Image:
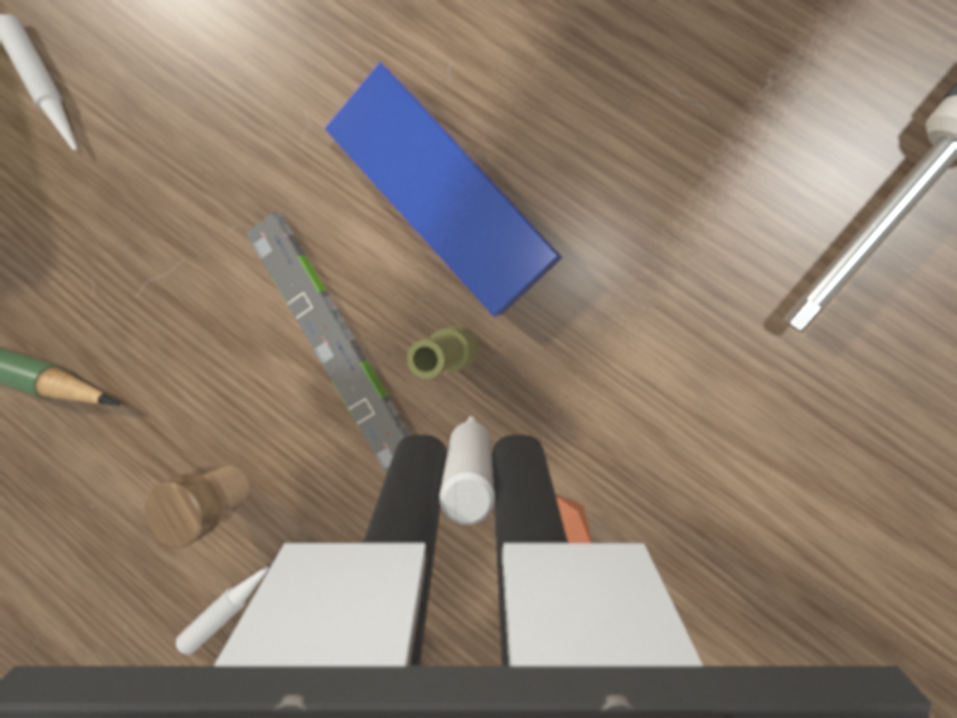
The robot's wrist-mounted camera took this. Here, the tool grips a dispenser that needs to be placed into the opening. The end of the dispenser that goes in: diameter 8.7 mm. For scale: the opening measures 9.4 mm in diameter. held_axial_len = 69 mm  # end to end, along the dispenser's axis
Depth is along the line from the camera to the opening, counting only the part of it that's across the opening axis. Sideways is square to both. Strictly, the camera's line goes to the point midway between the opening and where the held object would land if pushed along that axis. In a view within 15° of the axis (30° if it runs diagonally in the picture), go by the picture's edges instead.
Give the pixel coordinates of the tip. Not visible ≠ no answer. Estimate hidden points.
(471,419)
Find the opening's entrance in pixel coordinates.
(425,359)
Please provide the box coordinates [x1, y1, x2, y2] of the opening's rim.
[412, 346, 437, 372]
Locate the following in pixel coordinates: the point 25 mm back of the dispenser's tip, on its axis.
(470,440)
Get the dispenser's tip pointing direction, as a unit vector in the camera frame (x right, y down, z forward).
[0.00, -0.14, 0.99]
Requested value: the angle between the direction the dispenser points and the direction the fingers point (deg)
7
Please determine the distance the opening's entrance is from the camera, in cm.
20.1 cm
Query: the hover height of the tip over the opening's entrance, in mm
11.7
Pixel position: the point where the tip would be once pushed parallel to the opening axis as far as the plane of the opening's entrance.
(480,411)
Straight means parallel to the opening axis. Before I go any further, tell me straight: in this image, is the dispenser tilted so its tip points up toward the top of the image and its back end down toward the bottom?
Yes
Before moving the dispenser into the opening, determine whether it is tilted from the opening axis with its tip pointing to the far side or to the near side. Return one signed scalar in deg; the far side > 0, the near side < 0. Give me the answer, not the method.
12
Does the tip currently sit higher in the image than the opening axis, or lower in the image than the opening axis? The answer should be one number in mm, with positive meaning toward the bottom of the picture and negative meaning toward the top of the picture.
25.6
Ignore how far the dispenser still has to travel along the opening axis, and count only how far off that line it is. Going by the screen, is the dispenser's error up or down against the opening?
The error is down on the screen.
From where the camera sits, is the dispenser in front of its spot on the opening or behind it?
in front
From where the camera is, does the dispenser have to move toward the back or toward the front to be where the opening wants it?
back
